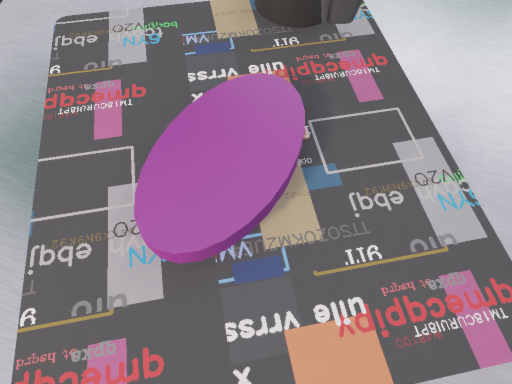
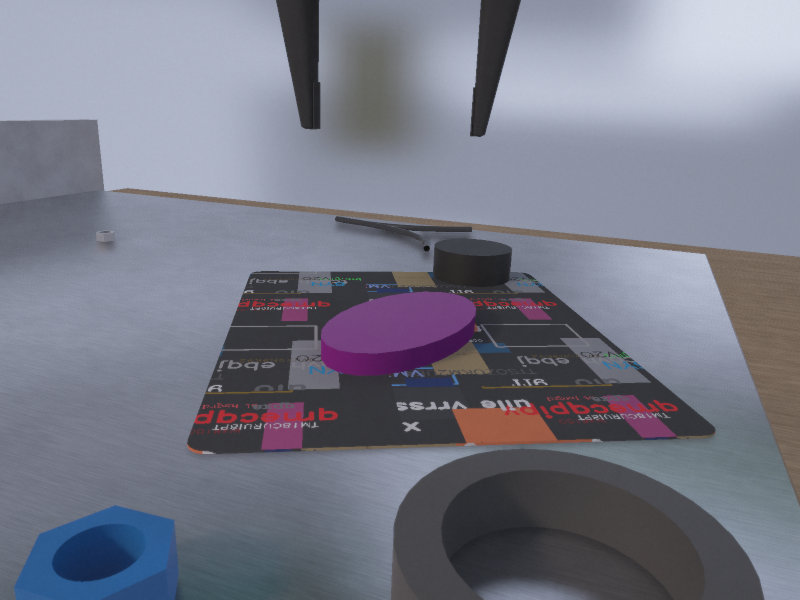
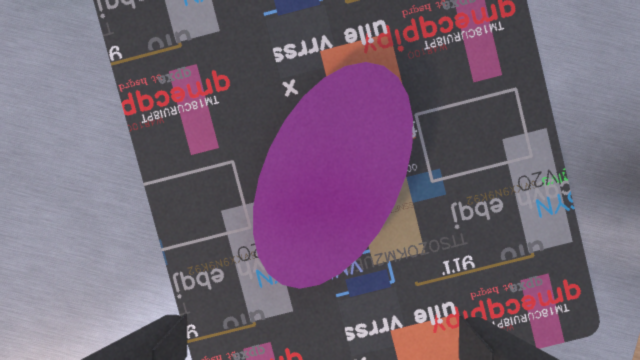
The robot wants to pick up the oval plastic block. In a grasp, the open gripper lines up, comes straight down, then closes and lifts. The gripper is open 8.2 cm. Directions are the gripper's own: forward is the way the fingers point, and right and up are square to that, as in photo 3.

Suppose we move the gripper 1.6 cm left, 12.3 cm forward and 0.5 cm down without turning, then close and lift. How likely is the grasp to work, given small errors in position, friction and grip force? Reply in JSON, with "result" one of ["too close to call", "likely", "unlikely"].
{"result": "too close to call"}
